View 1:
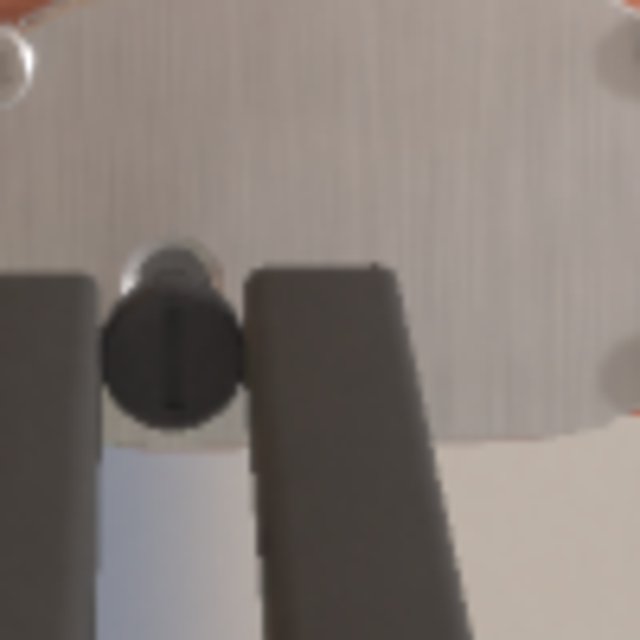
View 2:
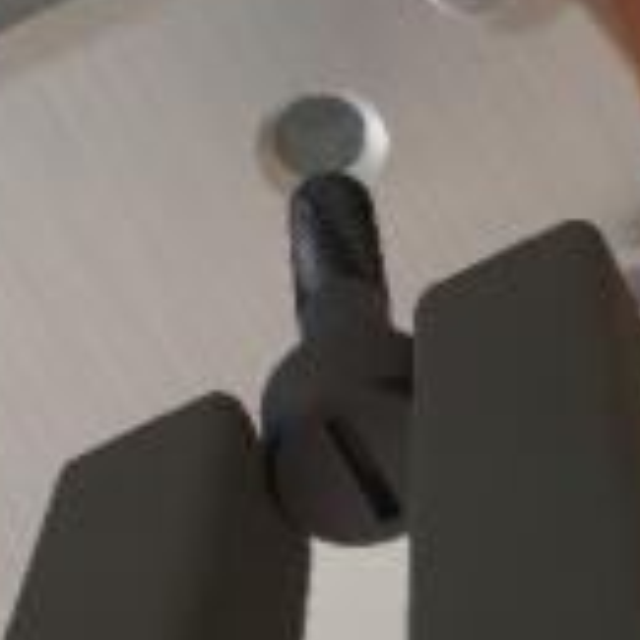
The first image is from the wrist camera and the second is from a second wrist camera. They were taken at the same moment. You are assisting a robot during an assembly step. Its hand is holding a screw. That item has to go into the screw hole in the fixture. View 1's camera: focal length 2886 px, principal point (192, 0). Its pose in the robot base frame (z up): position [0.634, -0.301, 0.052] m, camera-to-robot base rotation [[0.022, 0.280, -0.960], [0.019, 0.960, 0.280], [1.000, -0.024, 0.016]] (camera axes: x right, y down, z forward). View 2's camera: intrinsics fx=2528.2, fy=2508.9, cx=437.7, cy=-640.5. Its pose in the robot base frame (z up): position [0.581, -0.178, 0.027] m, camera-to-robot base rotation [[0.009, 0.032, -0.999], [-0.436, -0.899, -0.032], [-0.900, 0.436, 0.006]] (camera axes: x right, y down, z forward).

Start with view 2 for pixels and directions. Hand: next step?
It's lined up and straight, so guide it straight in.
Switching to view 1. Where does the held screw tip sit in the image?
(171, 304)
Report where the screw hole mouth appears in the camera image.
(173, 286)
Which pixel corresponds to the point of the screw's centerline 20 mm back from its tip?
(172, 353)
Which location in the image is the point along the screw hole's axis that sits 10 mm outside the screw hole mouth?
(175, 309)
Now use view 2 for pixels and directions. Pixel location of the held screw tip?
(330, 208)
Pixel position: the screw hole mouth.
(320, 146)
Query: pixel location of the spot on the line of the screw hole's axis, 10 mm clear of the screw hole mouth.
(331, 243)
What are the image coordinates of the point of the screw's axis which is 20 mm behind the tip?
(360, 439)
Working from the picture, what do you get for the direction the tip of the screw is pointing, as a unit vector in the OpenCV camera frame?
[-0.11, -0.23, 0.97]
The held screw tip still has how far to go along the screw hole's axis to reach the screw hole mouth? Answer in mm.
7 mm
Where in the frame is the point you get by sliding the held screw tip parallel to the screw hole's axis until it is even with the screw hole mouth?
(322, 142)
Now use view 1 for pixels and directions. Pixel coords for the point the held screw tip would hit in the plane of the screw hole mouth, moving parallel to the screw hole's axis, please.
(170, 288)
